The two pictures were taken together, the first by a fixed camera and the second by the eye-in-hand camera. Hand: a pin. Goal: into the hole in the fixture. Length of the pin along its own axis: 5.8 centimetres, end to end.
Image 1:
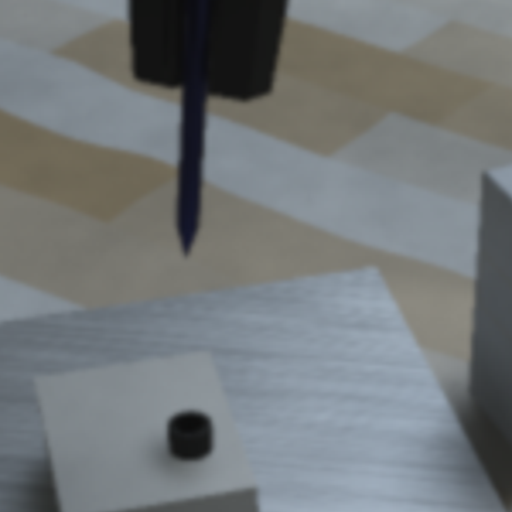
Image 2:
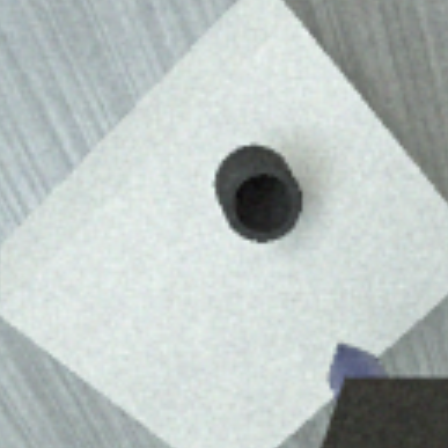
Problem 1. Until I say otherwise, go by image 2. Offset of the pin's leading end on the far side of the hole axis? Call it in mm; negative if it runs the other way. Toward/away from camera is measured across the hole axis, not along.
-2.3
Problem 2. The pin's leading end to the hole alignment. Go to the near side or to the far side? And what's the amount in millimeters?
2.3 mm to the far side
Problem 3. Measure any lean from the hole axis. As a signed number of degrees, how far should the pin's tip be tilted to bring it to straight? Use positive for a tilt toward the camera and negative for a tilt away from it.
+7°
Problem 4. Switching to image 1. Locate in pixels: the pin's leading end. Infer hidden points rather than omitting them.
(186, 256)
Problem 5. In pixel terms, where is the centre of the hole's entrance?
(189, 423)
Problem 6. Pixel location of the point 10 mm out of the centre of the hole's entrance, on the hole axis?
(186, 387)
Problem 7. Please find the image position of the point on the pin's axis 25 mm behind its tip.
(191, 146)
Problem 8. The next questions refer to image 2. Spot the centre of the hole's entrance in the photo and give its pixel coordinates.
(263, 204)
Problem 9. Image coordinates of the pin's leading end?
(340, 346)
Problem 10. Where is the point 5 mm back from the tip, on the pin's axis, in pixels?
(350, 366)
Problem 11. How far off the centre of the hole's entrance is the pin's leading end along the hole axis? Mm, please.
43.9 mm
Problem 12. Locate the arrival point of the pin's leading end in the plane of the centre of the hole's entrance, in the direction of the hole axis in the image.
(261, 184)
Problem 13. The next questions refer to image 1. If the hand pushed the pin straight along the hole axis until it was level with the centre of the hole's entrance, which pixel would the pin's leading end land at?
(199, 425)
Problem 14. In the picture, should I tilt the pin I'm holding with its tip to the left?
No
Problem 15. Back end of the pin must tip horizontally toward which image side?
Left
